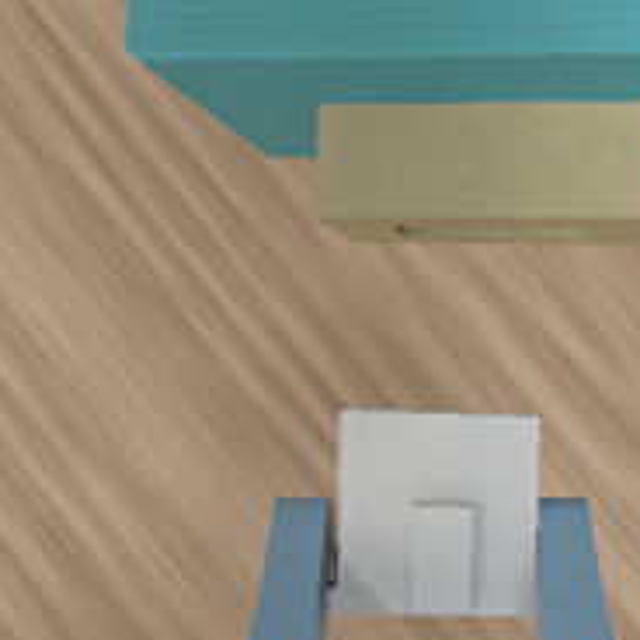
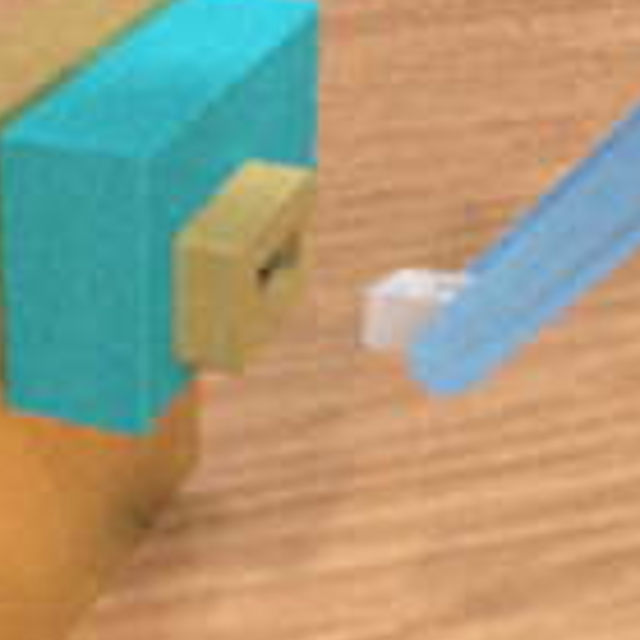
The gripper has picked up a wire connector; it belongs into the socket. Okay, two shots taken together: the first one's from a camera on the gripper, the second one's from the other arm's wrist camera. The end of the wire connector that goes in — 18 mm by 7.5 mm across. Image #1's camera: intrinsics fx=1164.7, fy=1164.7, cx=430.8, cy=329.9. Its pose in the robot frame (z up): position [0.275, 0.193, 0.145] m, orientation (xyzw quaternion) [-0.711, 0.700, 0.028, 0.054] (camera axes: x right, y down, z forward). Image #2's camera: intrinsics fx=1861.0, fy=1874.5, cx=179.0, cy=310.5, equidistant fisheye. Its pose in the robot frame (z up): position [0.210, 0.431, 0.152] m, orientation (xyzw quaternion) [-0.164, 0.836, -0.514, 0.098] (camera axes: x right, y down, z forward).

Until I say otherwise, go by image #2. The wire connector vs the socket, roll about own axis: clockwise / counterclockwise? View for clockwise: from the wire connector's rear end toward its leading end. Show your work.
Across its leading end, its midline runs from (379, 332) to (382, 279)
Matched to the socket, that would run from (381, 330) to (380, 281)
So it's rolled about 14° clockwise
So: clockwise
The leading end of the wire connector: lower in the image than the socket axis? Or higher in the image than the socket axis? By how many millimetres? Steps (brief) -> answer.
Leading end at (381, 306), socket at (278, 270)
Gap along the axis ≈ 17.1 mm
Pushed straight in, it lands at (266, 285)
Its miss has a component of 17.0 px down in the image
Scale that way ≈ 6.98 px/mm
Offset = 17.0 / 6.98 = 2.4 mm
So: lower, 2.4 mm
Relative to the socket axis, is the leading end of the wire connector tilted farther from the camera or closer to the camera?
farther
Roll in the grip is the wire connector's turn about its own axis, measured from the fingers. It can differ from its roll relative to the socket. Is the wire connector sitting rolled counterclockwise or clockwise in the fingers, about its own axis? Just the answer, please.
clockwise
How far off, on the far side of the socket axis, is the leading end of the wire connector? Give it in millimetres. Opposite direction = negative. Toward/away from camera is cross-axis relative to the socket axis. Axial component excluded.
-4.6
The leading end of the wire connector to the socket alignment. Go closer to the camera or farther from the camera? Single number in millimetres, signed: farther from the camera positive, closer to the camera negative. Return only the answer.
4.6
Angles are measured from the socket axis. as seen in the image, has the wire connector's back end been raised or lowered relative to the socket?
it's been raised.
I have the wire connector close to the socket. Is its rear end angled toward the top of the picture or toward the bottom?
Top
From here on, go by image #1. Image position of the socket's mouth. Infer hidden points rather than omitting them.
(495, 232)
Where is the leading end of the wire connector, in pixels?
(437, 412)
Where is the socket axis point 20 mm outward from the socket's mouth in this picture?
(491, 444)
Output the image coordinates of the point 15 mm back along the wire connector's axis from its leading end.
(432, 573)
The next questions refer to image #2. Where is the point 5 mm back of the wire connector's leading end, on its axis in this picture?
(415, 310)
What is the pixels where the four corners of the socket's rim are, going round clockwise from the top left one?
(299, 221), (298, 269), (256, 321), (257, 271)
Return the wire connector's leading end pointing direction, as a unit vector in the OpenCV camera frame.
[-0.92, -0.11, 0.37]
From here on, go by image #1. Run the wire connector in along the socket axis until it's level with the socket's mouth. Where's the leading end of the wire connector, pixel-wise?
(440, 232)
